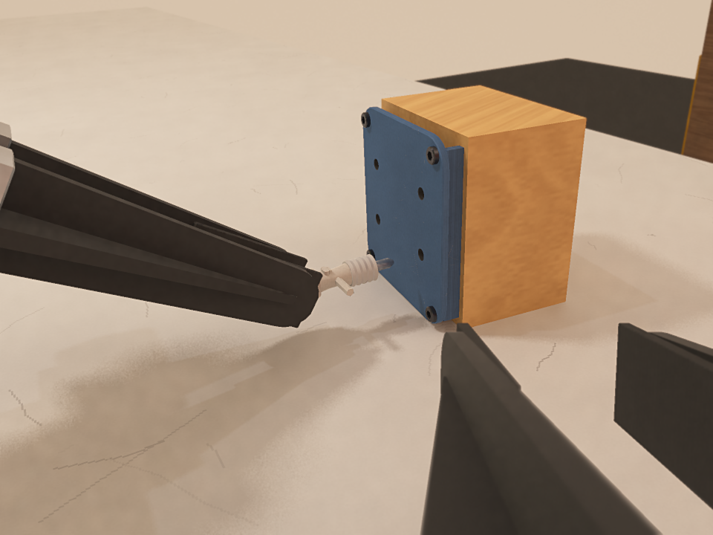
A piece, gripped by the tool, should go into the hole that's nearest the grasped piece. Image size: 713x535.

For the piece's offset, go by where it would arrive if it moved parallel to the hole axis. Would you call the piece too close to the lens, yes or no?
No
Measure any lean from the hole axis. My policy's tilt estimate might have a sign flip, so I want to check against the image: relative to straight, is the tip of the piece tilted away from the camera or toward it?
The tip is tilted away from the camera.
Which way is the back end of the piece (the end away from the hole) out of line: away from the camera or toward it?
Toward it
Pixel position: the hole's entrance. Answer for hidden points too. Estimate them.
(420, 254)
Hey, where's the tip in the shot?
(392, 261)
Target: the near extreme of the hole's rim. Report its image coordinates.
(423, 254)
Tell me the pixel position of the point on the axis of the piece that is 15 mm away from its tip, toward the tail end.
(355, 271)
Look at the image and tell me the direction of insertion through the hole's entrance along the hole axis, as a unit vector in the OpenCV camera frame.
[0.92, -0.21, 0.32]
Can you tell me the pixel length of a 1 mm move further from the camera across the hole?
1.2
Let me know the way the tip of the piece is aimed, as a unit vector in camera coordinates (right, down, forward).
[0.89, -0.24, 0.38]
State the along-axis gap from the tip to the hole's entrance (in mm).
8.3
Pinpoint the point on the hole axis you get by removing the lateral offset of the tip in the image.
(399, 259)
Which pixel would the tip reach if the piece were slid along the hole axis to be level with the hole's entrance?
(413, 257)
